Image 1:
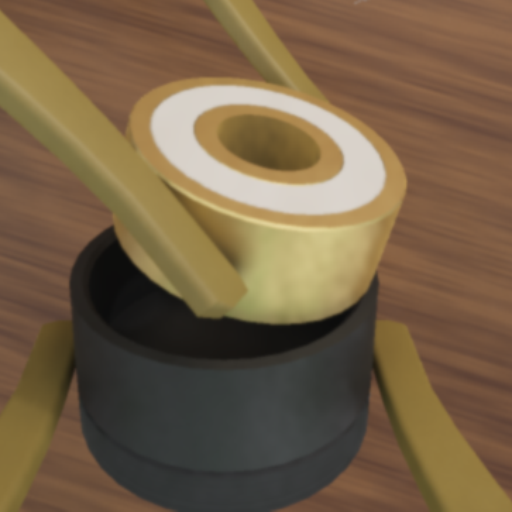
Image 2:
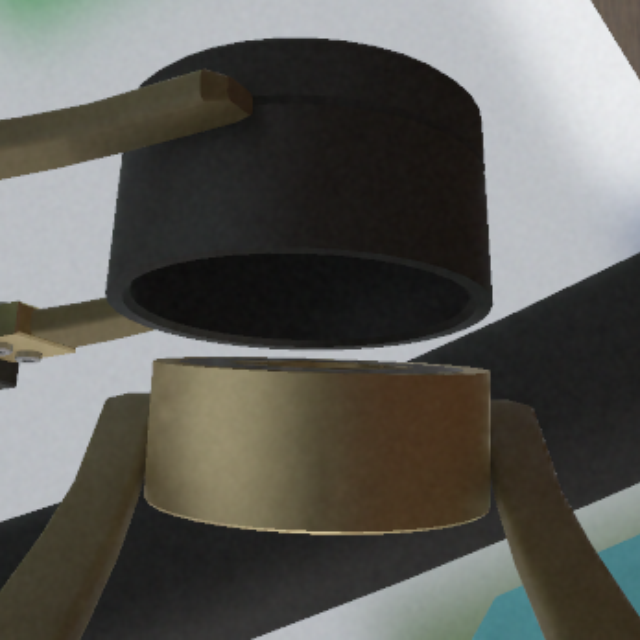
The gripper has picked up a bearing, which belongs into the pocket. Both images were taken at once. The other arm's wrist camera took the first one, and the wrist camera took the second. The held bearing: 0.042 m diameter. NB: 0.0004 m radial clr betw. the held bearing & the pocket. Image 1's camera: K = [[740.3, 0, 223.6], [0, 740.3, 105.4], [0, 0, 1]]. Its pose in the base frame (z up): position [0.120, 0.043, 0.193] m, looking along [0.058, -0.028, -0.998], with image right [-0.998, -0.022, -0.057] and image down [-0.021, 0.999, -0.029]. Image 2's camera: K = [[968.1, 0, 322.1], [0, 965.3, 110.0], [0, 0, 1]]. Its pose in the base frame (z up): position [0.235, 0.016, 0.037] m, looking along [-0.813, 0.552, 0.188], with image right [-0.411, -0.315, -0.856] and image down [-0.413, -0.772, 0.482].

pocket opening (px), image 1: [224, 267]
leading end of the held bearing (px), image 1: [245, 226]
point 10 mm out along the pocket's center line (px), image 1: [224, 211]
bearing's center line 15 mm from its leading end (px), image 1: [267, 146]
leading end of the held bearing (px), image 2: [321, 364]
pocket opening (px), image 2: [299, 307]
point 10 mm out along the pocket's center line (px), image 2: [297, 388]
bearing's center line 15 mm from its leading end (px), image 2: [317, 490]
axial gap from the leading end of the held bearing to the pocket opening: 6.6 mm
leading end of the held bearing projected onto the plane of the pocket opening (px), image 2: [322, 312]
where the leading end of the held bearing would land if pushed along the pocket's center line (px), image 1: [245, 262]
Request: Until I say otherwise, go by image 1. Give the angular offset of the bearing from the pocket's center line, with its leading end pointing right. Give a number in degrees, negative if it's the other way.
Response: -12.2
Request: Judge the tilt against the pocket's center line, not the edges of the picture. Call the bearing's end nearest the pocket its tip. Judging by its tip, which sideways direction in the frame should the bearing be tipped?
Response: Right
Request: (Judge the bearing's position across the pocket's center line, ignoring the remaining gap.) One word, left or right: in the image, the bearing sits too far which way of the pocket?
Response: right
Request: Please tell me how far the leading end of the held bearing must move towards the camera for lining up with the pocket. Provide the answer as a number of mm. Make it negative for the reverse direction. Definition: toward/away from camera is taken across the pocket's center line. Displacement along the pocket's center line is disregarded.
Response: 1.5
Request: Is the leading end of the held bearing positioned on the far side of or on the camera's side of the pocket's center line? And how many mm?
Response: far side, 1.5 mm
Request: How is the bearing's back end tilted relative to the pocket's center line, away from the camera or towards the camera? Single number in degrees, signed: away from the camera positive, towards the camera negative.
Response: -7.1
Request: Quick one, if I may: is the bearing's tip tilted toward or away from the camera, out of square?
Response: Away
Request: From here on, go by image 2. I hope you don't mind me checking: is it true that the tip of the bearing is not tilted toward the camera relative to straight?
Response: No
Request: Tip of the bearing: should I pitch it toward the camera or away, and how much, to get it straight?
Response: Away, 14.1°
